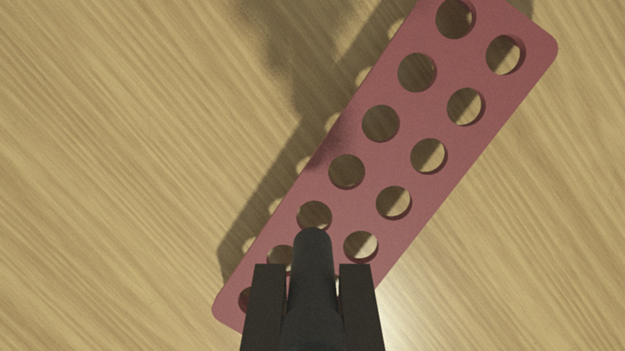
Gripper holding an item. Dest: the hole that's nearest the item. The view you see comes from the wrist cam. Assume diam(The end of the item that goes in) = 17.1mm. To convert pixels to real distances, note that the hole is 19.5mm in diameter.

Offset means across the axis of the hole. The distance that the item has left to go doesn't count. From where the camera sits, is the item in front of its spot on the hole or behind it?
in front
